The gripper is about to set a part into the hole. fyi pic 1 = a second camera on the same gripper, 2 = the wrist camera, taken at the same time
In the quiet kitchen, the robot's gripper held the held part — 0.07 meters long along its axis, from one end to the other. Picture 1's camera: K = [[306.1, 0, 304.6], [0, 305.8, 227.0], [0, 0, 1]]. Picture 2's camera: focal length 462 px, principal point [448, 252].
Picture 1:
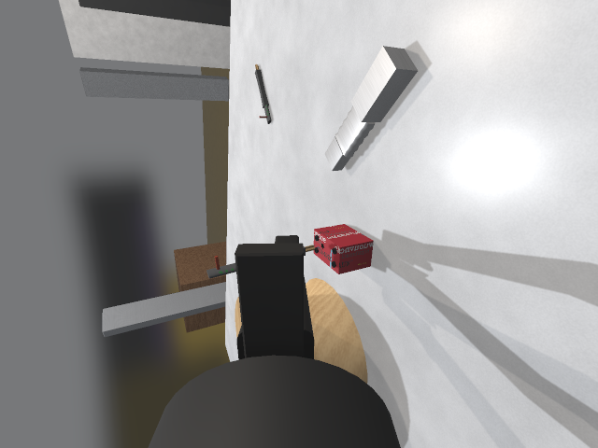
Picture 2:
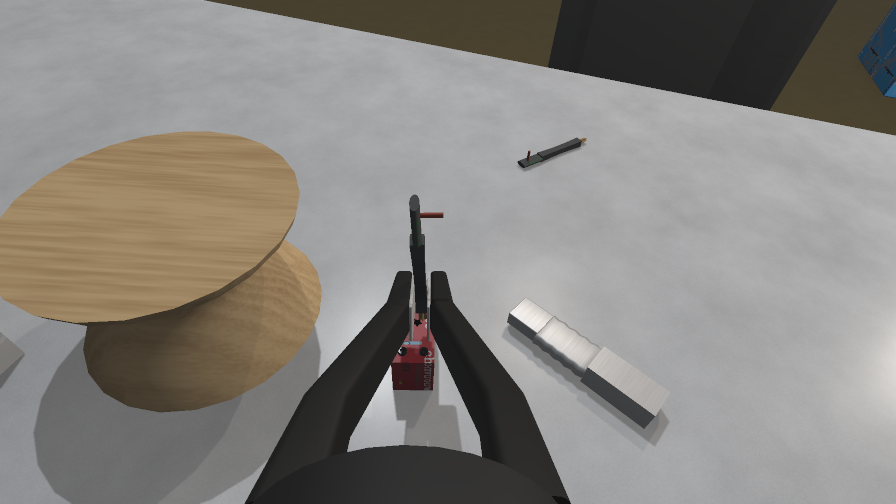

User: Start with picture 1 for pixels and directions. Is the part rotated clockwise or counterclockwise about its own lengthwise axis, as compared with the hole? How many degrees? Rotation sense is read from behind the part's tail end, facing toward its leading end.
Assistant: Hard to tell from this view: somewhere between 23° clockwise and 11° counterclockwise. A closer look or another angle would help.
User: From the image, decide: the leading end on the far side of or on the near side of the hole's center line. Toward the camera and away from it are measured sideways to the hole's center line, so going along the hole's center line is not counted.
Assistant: Near side
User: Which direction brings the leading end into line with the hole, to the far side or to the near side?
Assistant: Far side
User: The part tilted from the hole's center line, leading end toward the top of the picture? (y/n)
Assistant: Yes
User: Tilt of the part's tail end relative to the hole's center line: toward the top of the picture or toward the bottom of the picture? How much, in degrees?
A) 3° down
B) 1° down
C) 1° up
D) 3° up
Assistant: A
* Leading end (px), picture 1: [313, 247]
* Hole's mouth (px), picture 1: [322, 246]
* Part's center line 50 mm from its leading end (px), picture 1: [241, 265]
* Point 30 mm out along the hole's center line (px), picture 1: [283, 254]
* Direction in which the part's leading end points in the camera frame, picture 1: [0.89, -0.20, 0.41]
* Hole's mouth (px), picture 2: [417, 322]
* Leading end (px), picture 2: [422, 318]
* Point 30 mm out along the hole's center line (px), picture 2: [417, 282]
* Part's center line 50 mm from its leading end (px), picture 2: [417, 242]
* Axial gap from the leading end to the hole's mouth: 9.2 mm
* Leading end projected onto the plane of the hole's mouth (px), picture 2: [422, 329]
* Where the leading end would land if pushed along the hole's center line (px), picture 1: [325, 244]
